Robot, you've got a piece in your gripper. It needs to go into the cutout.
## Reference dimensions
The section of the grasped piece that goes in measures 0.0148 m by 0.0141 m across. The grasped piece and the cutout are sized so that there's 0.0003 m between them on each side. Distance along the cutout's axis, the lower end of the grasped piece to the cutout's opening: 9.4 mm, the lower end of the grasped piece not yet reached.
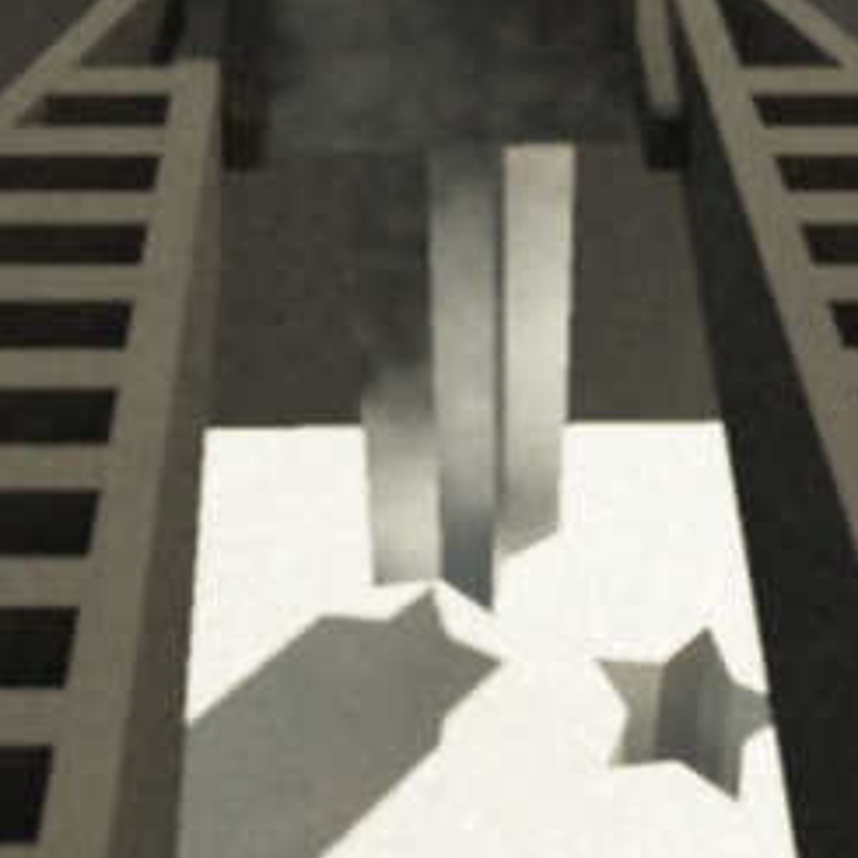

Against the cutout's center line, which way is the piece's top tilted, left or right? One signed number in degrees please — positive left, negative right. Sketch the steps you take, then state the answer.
Lower end at [456, 535]
30 mm back along its center line: [450, 238]
If it were straight, that would be at [460, 228]
The difference has a component of 8.3 px left
At about 15.33 px/mm, that's 8.3 / 15.33 = 0.5 mm
Its top leans asin(0.5 / 30) = 1° that way, so its lower end points right
Answer: 1
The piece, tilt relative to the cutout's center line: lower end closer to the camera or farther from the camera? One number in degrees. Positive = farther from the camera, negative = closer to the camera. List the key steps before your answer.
Lower end at [456, 535]
30 mm back along its center line: [450, 238]
If it were straight, that would be at [460, 228]
The difference has a component of 10.7 px closer to the camera
At about 10.16 px/mm, that's 10.7 / 10.16 = 1.1 mm
Its top leans asin(1.1 / 30) = 2° that way, so its lower end points farther from the camera
Answer: 2
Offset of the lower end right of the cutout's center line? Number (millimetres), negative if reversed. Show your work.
Lower end at [456, 535], cutout at [689, 710]
Gap along the axis ≈ 9.4 mm
Pushed straight in, it lands at [454, 617]
Its miss has a component of 240.0 px left
Scale that way ≈ 13.44 px/mm
Offset = 240.0 / 13.44 = 17.9 mm
Answer: -17.9
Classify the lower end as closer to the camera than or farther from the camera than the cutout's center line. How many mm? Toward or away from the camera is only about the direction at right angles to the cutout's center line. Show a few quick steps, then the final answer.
Lower end at [456, 535], cutout at [689, 710]
Gap along the axis ≈ 9.4 mm
Pushed straight in, it lands at [454, 617]
Its miss has a component of 67.8 px farther from the camera
Scale that way ≈ 11.05 px/mm
Offset = 67.8 / 11.05 = 6.1 mm
Answer: farther, 6.1 mm
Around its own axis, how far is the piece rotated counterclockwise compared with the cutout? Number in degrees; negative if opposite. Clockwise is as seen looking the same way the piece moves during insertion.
0
